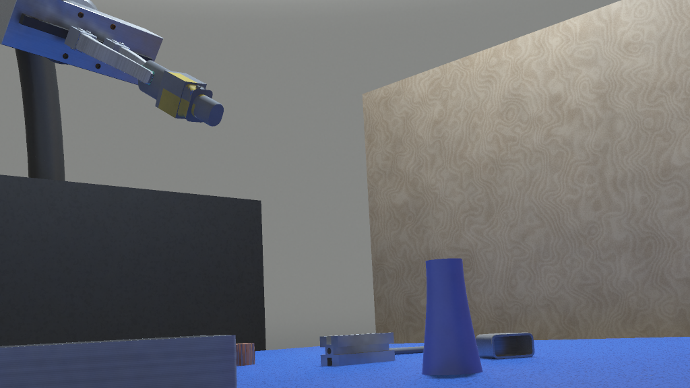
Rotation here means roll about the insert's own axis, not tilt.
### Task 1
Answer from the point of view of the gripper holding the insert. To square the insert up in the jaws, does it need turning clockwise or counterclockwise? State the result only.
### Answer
Counterclockwise
